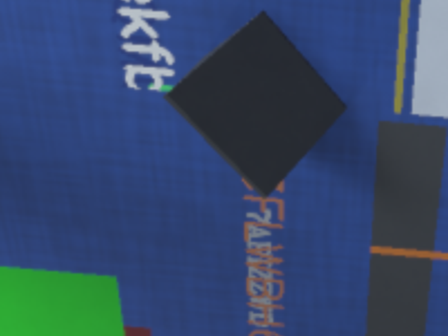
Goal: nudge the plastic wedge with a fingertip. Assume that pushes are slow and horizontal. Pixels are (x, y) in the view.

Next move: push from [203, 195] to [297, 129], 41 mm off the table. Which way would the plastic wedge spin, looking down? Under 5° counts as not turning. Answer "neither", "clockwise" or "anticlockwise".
anticlockwise
